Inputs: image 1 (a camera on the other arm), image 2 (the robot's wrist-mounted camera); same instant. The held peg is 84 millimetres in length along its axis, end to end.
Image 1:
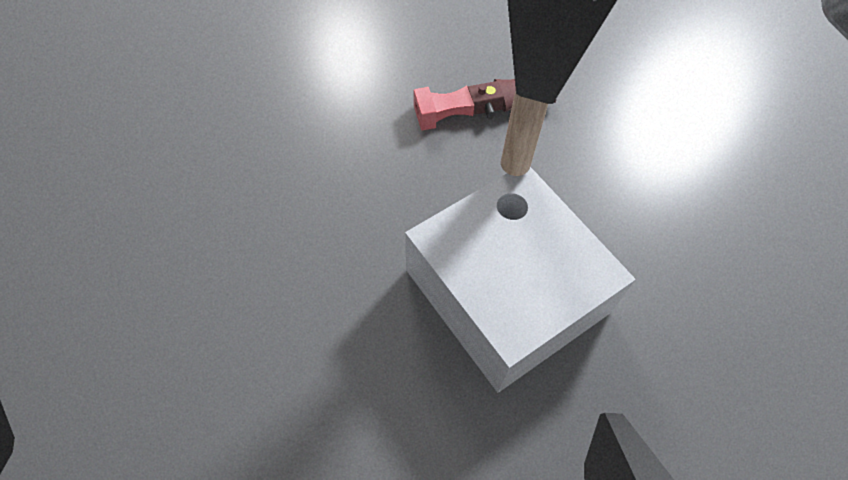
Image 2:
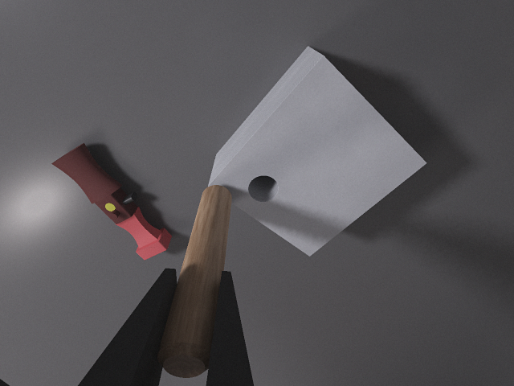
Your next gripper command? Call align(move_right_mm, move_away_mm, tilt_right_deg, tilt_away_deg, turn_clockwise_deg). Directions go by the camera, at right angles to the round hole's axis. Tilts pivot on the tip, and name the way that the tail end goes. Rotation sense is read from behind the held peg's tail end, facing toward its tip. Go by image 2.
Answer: align(22.6, -5.3, 0, 0, 0)
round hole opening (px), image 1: (512,206)
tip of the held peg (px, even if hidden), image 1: (514,166)
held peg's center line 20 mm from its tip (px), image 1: (521,140)
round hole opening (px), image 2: (263,189)
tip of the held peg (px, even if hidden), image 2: (217,195)
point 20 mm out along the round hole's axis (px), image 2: (264,212)
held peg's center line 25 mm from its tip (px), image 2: (211,226)
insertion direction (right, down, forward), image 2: [-0.01, -0.52, 0.86]
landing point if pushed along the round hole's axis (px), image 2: (217,194)
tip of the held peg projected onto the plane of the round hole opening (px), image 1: (514,167)

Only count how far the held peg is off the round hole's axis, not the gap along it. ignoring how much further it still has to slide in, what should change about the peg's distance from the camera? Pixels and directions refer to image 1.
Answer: make it closer
